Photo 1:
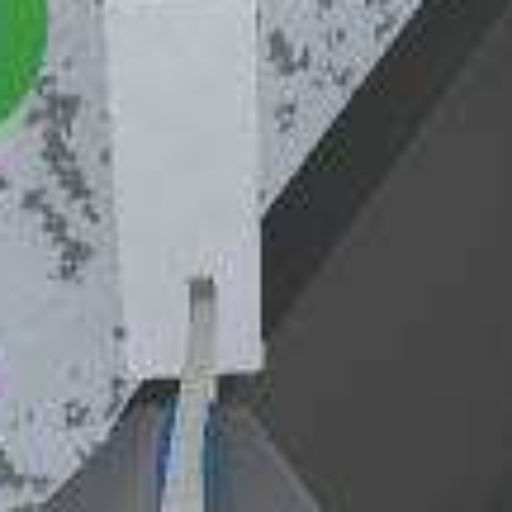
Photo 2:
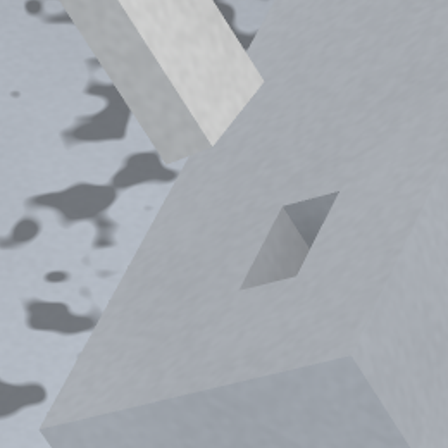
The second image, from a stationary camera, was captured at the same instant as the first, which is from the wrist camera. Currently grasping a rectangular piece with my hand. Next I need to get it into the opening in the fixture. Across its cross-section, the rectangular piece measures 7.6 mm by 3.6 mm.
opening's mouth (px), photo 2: [289, 240]
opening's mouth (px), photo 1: [202, 300]
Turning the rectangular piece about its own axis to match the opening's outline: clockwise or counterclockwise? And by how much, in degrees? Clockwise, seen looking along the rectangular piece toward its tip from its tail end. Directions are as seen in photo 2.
counterclockwise, 0.8°
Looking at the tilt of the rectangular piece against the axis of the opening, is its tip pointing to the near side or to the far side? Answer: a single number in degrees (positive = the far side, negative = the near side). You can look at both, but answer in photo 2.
-9.2
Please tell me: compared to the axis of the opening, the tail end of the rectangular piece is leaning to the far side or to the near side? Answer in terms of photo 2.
far side
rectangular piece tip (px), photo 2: [215, 122]
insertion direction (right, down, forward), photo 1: [-0.12, -0.42, 0.90]
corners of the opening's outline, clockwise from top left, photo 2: [282, 206], [339, 191], [296, 276], [238, 290]
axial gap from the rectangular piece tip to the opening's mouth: 9 mm
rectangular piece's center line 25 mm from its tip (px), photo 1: [199, 380]
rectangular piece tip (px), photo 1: [206, 323]
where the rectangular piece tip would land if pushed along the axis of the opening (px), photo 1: [202, 300]
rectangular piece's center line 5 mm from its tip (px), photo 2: [170, 52]
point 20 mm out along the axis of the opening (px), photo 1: [210, 354]
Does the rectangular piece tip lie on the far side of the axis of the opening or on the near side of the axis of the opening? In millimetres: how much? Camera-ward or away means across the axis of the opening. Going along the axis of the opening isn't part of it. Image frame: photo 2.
0 mm
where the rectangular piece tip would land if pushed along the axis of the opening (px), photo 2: [290, 240]
